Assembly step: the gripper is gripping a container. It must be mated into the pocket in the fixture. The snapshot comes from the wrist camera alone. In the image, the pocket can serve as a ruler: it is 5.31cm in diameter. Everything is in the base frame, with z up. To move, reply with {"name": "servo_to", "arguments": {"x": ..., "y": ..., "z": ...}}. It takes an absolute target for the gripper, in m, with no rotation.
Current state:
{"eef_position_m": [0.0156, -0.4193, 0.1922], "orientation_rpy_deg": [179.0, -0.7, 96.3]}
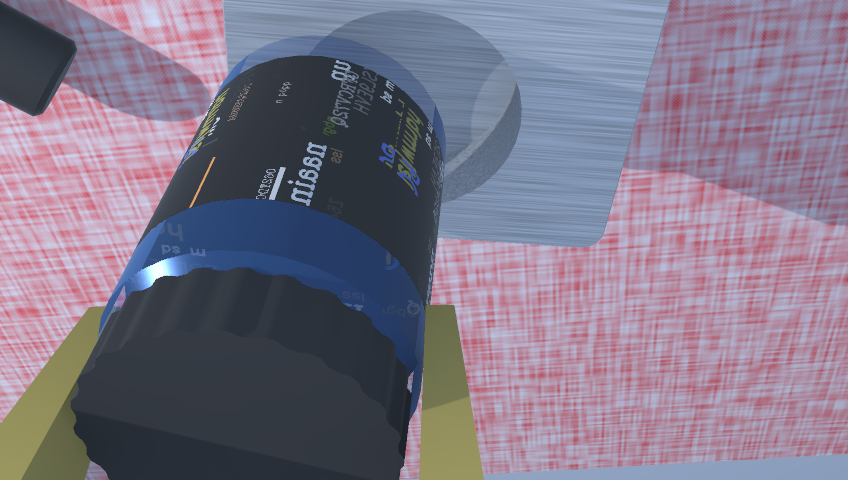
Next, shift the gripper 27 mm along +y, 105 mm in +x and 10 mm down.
{"name": "servo_to", "arguments": {"x": 0.1206, "y": -0.3923, "z": 0.1822}}
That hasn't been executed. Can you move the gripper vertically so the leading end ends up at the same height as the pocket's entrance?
{"name": "servo_to", "arguments": {"x": 0.0156, "y": -0.4193, "z": 0.1795}}
